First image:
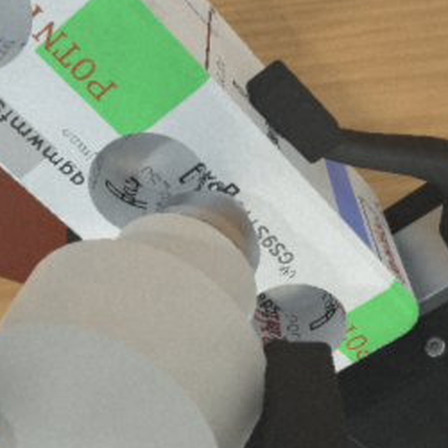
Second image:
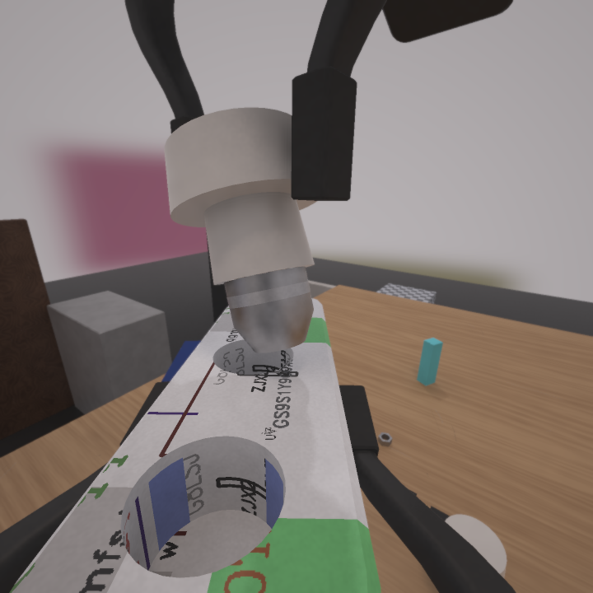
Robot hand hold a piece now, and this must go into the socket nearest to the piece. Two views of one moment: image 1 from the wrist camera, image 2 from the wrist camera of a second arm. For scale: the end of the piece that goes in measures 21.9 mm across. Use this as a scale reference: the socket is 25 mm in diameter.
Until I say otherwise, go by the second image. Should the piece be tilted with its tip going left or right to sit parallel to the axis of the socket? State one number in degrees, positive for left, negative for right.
11
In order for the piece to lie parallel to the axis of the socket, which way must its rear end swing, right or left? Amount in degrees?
Right, 11°
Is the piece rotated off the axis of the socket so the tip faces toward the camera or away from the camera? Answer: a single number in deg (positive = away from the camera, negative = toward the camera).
-14
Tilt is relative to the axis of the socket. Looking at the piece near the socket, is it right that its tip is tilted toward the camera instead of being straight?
Yes
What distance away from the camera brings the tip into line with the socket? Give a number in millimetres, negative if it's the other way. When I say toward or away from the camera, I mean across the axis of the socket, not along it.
12.3
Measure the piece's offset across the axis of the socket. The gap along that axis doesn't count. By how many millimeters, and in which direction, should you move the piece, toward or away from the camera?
12.3 mm away from the camera
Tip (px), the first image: x=216, y=222
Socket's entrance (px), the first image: x=148, y=186
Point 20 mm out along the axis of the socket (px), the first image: x=137, y=244
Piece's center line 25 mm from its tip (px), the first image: x=169, y=301
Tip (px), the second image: x=279, y=344
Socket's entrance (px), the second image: x=254, y=354
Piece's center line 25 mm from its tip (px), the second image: x=260, y=254
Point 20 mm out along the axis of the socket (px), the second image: x=252, y=293
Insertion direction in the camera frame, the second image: [-0.02, 0.96, 0.29]
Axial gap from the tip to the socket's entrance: 8.6 mm
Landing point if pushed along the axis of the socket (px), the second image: x=280, y=373
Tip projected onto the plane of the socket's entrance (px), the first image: x=216, y=198
